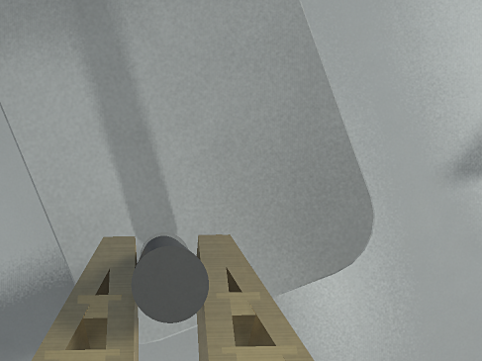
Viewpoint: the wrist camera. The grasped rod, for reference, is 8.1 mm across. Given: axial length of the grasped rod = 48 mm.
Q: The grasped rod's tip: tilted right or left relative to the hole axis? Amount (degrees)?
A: 2 degrees left
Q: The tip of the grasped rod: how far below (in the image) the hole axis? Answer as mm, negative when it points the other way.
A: 0
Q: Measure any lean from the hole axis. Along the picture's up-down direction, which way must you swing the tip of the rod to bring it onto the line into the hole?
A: Upward
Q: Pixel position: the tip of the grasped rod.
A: [163, 257]
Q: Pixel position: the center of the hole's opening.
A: [164, 257]
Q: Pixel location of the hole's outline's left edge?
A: [139, 257]
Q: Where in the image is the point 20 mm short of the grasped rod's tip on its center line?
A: [165, 265]
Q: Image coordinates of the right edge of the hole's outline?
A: [189, 257]
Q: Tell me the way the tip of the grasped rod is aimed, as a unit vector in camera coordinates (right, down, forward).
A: [-0.01, -0.05, 1.00]
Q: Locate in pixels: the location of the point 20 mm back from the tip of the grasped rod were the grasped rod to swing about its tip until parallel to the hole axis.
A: [161, 272]
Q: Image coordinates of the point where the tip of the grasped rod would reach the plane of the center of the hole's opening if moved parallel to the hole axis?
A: [164, 255]
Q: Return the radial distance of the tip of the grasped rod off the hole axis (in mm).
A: 0
